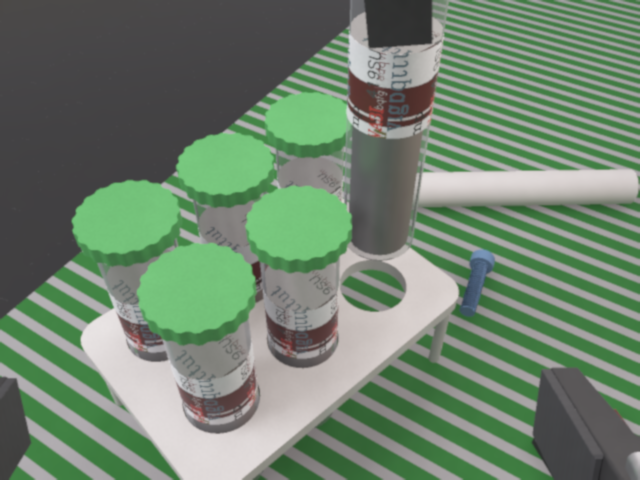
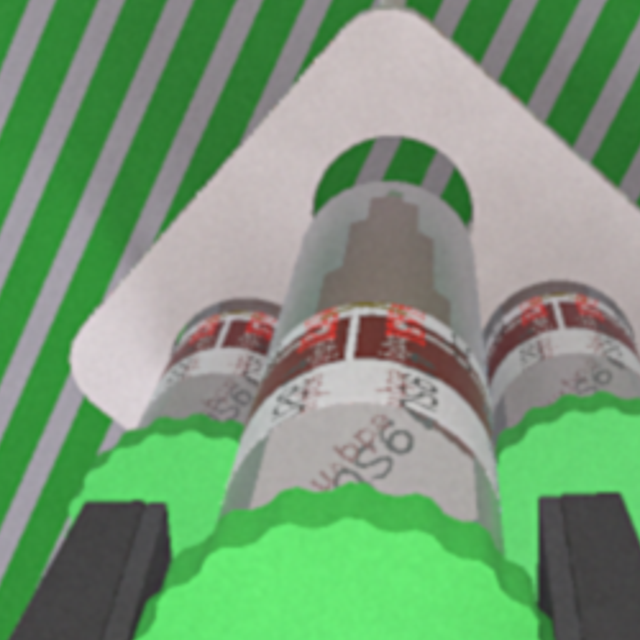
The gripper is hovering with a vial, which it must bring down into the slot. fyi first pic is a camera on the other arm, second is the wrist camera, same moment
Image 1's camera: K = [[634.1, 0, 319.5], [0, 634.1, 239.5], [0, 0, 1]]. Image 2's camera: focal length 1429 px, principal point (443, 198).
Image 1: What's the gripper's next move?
It's lined up and straight, so guide it straight in.
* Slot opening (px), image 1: (373, 284)
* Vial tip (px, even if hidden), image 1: (377, 236)
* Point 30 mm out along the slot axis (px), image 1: (377, 236)
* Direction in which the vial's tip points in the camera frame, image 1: [0.00, 0.69, 0.73]
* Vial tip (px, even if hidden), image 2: (387, 264)
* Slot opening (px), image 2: (392, 214)
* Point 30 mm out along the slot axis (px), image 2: (387, 265)
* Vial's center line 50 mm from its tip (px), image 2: (375, 387)
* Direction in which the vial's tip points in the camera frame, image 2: [-0.01, -0.25, 0.97]
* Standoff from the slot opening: 30 mm
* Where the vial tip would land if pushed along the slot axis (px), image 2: (391, 214)
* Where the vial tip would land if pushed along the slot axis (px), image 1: (372, 284)
